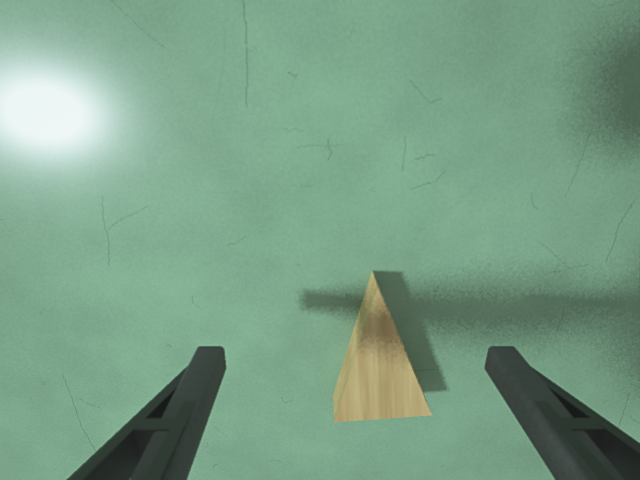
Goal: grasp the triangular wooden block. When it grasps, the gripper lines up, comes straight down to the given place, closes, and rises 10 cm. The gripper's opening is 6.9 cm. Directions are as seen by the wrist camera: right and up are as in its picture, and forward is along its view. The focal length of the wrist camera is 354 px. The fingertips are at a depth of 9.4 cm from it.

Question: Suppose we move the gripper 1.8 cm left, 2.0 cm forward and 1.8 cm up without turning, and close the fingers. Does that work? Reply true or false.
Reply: false

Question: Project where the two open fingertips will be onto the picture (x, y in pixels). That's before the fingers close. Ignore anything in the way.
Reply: (187, 281) and (401, 281)
